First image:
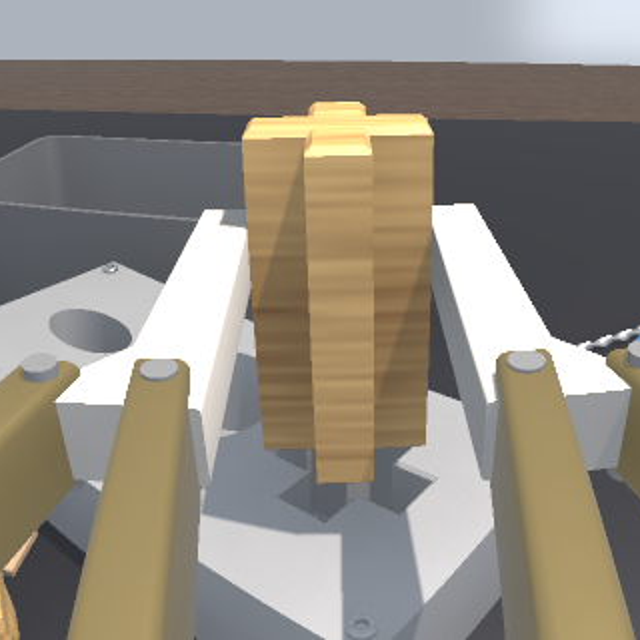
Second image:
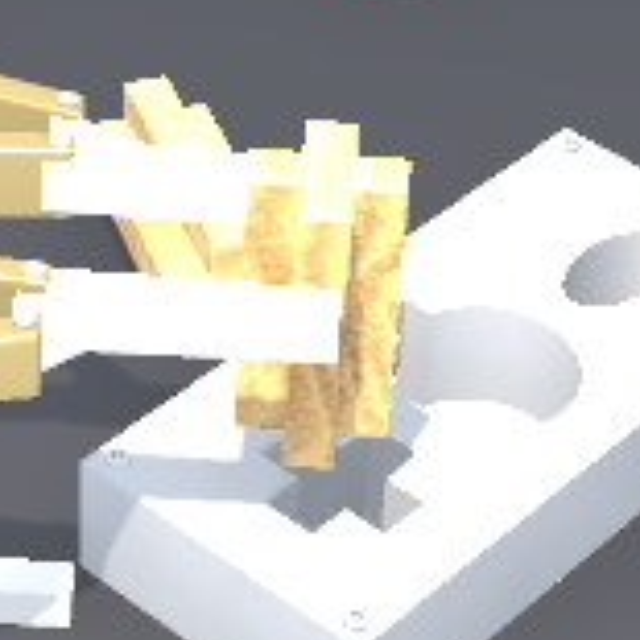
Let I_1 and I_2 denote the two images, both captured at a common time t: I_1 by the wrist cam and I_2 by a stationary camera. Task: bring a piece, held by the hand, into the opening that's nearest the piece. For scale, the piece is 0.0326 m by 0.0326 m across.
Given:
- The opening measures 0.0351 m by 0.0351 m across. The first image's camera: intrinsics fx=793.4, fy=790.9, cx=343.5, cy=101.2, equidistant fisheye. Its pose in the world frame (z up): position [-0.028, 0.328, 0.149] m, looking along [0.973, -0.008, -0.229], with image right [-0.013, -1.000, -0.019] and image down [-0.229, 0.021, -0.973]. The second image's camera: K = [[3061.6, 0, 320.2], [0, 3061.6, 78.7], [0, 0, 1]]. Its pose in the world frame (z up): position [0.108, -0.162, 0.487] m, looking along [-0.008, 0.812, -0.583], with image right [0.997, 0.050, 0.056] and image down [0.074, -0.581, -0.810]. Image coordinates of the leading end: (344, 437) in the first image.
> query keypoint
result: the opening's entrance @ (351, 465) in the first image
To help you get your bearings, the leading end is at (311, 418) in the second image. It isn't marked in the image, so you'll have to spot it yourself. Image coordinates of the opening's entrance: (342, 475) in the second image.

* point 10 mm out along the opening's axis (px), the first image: (350, 431)
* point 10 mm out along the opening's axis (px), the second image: (345, 440)
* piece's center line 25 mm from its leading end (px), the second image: (317, 329)
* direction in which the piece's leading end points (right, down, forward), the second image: [-0.06, 0.81, 0.58]
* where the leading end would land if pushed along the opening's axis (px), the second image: (307, 468)
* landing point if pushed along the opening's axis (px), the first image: (345, 487)
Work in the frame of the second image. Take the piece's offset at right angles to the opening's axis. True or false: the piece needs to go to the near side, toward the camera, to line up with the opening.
True
